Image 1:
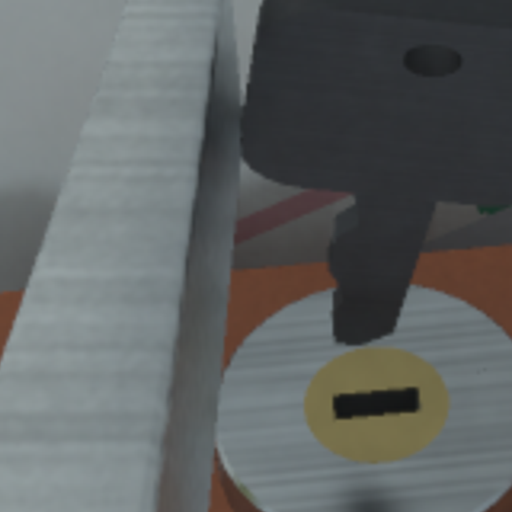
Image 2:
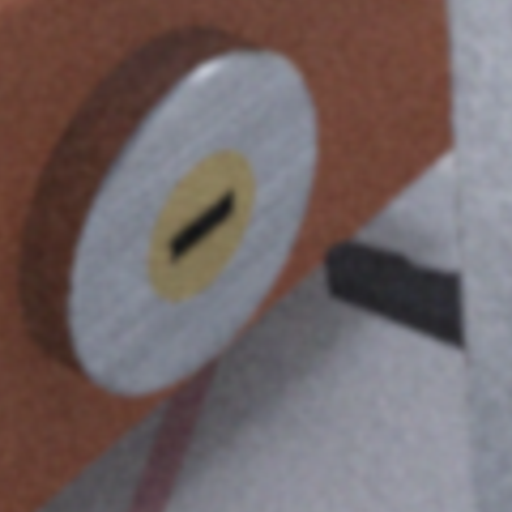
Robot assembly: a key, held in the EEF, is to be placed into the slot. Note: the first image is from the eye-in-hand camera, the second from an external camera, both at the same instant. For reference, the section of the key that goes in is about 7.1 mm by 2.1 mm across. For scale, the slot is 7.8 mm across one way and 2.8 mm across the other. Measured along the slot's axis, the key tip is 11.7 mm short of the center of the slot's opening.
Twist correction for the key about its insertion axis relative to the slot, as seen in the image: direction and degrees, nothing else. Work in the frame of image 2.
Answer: counterclockwise 7°

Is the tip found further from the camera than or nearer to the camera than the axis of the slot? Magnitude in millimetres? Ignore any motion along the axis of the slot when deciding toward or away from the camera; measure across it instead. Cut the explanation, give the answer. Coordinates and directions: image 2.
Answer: 0.5 mm further

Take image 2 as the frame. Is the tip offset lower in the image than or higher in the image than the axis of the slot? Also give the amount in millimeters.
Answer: 2.6 mm higher

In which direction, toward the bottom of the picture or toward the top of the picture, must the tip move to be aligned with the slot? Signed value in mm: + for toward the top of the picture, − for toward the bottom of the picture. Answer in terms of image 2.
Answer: -2.6

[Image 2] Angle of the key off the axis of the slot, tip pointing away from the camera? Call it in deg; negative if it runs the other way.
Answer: 17

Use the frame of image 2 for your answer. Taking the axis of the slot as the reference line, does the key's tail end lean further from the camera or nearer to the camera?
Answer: nearer

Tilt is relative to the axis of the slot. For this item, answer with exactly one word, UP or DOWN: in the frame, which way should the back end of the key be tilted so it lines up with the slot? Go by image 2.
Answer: DOWN

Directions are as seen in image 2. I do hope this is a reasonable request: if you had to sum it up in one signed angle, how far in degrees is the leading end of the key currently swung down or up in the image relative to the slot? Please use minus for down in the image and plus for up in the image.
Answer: -4°
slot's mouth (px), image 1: (376, 403)
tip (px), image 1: (347, 333)
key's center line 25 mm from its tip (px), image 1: (389, 191)
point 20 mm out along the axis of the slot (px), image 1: (370, 254)
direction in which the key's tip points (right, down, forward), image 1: [-0.17, 0.54, 0.83]
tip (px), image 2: (336, 256)
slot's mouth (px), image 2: (202, 226)
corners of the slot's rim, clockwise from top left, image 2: (168, 239), (232, 186), (234, 212), (170, 266)
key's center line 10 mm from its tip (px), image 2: (423, 290)
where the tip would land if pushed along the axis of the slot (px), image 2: (220, 197)
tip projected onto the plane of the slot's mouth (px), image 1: (352, 418)

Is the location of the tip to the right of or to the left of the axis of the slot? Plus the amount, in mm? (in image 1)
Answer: 2.2 mm left

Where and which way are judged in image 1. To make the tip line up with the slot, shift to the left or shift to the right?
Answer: right
